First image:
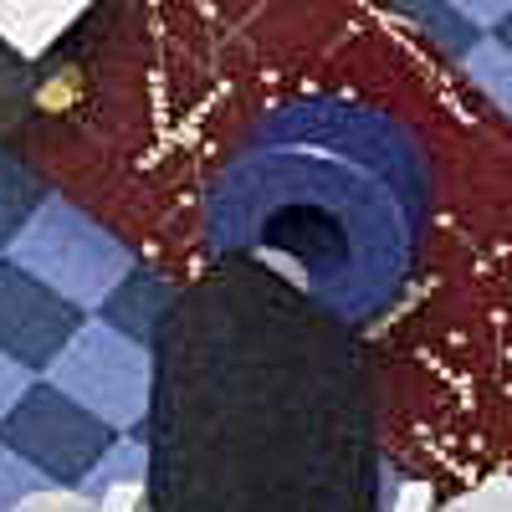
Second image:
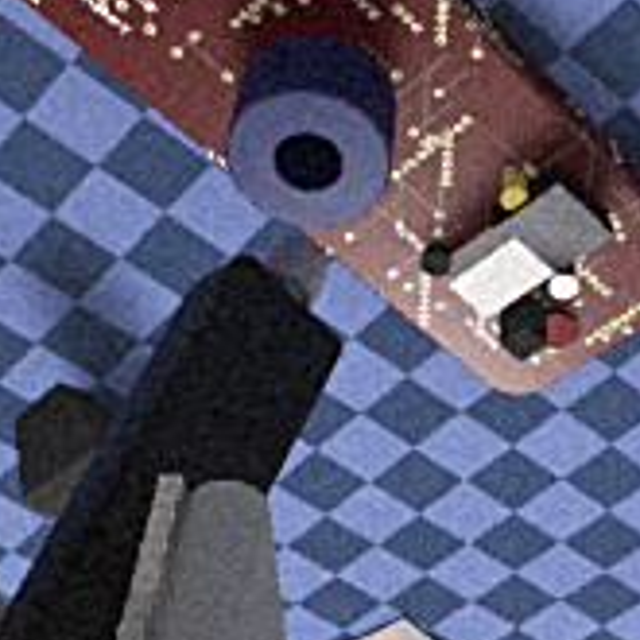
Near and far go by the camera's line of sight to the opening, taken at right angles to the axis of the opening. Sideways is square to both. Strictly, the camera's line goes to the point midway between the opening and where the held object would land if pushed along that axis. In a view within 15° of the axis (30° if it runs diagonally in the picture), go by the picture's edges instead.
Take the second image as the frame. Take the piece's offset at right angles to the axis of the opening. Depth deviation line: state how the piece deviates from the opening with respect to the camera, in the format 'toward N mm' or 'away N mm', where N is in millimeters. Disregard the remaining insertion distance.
away 3 mm

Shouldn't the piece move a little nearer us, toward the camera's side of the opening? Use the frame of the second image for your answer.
Yes

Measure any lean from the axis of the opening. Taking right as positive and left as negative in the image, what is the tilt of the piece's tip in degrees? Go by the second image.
14°

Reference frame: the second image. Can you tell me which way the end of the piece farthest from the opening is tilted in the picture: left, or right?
Left

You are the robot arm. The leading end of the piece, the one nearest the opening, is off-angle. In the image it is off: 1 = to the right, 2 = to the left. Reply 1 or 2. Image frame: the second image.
1

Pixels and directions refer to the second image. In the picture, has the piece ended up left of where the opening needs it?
No

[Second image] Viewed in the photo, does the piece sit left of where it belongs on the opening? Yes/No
No

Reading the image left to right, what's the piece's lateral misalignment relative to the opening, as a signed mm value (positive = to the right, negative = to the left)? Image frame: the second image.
+1 mm

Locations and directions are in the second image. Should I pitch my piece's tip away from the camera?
Yes.

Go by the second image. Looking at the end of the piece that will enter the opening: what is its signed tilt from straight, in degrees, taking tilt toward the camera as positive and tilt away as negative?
4°

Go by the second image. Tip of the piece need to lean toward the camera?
No
